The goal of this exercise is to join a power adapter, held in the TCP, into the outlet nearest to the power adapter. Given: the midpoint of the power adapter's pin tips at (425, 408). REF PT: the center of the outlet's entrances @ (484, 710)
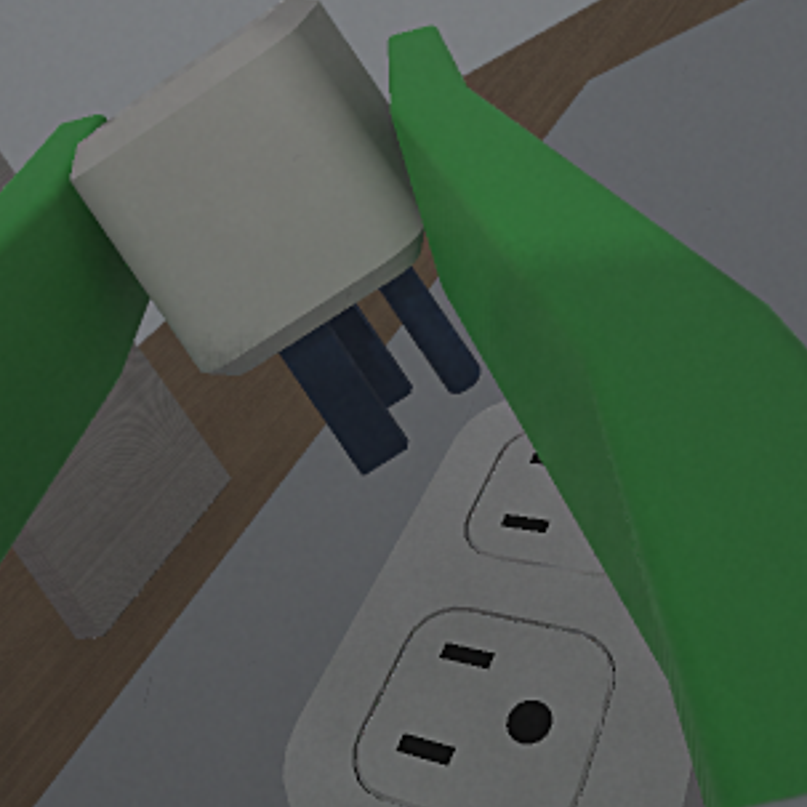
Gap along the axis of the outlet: 37.4 mm
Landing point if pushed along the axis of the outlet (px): (503, 662)

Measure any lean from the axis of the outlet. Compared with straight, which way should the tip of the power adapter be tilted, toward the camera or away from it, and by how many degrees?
Away from the camera, 12°

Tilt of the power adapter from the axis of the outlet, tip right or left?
Right

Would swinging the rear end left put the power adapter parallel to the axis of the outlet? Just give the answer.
No

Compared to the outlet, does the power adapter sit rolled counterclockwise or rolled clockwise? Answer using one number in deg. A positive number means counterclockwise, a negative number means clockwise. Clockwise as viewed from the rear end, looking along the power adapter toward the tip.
28

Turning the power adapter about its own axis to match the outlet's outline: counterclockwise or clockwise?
Clockwise

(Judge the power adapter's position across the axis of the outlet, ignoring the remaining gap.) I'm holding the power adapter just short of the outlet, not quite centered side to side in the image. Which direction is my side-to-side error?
Rightward.

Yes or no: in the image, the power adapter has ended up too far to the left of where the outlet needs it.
No

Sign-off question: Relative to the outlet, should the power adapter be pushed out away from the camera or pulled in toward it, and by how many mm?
In toward the camera, 5.2 mm
